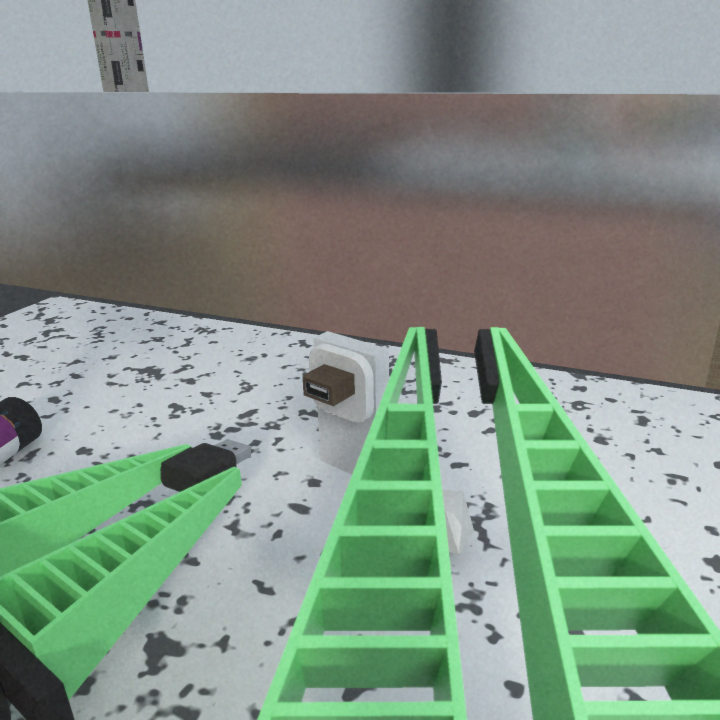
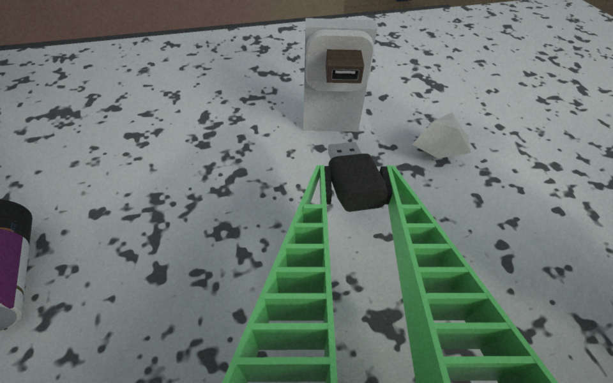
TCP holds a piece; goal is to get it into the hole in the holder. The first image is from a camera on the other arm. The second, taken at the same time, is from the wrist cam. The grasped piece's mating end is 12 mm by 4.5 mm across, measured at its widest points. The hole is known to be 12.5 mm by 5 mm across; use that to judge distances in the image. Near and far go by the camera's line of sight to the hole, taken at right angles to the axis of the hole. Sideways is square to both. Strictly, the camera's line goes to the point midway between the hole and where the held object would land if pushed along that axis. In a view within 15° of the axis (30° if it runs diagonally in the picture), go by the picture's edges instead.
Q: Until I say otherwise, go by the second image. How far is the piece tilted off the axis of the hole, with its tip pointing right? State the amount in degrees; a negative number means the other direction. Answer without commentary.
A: -11.2

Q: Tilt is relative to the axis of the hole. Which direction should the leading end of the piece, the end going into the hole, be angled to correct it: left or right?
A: right

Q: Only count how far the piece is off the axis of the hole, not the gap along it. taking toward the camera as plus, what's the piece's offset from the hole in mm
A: -7.5 mm

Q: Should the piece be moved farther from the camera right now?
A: No

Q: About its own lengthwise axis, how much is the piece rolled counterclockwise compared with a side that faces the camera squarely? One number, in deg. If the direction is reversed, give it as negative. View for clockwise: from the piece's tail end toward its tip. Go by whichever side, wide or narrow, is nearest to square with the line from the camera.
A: -23.2

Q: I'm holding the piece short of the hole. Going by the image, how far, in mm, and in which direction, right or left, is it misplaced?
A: 5.2 mm, left

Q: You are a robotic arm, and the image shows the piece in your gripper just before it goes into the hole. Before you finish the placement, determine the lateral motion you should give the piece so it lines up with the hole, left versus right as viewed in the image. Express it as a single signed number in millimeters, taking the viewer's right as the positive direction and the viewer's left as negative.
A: +5.2 mm

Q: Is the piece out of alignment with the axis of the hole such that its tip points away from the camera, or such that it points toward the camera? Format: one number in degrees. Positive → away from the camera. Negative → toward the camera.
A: +7.3
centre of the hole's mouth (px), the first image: (317, 391)
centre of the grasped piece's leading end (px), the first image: (239, 447)
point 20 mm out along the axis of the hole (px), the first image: (283, 409)
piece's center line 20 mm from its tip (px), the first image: (204, 465)
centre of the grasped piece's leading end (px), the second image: (341, 147)
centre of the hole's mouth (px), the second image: (345, 74)
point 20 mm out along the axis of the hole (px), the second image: (348, 99)
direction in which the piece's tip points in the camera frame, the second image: [-0.18, -0.65, 0.74]
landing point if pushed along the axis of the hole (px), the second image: (336, 89)
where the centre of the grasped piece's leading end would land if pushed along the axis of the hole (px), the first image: (311, 406)
